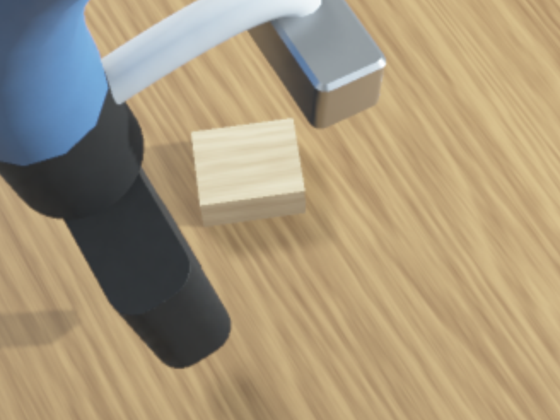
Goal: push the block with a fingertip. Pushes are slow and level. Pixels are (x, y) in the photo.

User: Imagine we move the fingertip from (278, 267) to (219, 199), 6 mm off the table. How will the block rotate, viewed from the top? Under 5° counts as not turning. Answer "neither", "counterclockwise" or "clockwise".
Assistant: clockwise
